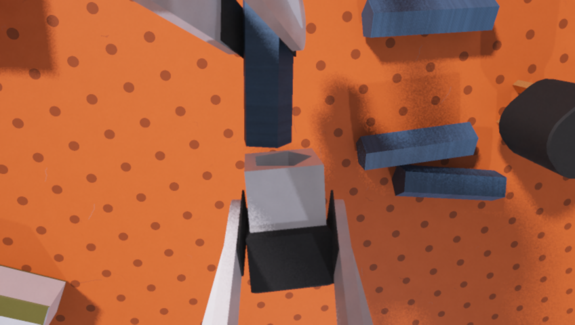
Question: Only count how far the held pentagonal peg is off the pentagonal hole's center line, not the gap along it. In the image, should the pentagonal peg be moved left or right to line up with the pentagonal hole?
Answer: Right
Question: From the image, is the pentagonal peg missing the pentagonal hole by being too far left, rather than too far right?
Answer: Yes
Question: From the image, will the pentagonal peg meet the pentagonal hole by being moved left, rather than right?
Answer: No
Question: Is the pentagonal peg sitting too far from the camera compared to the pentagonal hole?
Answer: Yes
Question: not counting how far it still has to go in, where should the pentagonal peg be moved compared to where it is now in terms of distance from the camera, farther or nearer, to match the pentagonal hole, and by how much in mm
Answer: nearer, 22.1 mm
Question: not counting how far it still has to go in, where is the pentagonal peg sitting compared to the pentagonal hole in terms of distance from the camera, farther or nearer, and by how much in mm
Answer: farther, 22.1 mm
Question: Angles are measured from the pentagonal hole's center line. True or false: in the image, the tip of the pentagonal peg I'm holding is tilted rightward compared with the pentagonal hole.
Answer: False
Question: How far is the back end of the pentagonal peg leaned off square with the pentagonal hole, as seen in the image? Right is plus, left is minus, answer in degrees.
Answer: 5°
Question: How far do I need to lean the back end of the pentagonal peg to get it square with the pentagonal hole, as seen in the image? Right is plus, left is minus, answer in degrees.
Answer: -5°
